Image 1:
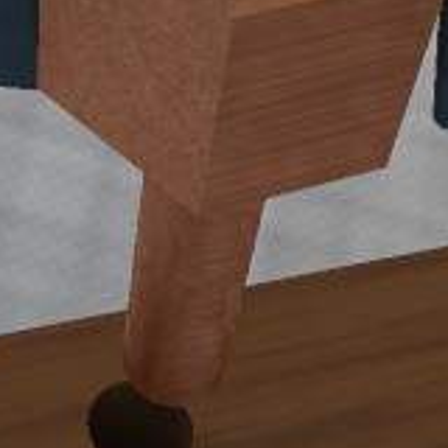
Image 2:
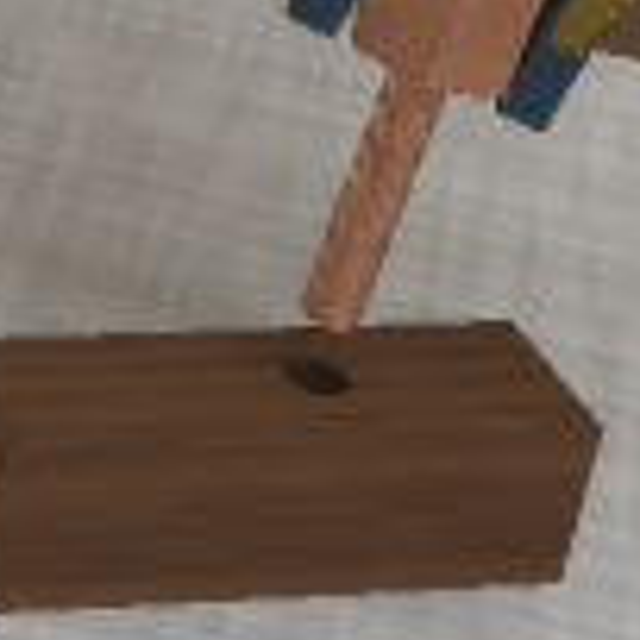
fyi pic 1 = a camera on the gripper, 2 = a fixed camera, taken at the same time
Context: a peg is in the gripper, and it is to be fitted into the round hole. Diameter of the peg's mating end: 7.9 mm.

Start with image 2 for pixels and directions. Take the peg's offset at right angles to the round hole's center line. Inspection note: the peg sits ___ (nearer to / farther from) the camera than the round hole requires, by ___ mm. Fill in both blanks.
Nearer to, 0.8 mm
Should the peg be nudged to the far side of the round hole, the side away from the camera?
Yes
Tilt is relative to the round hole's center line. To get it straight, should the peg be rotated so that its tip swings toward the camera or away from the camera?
Away from the camera
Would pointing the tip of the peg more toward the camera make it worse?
Yes
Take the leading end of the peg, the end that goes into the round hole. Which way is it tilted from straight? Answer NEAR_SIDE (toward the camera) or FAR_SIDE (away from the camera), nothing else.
NEAR_SIDE
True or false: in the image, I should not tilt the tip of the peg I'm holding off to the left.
True
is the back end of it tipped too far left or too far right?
right
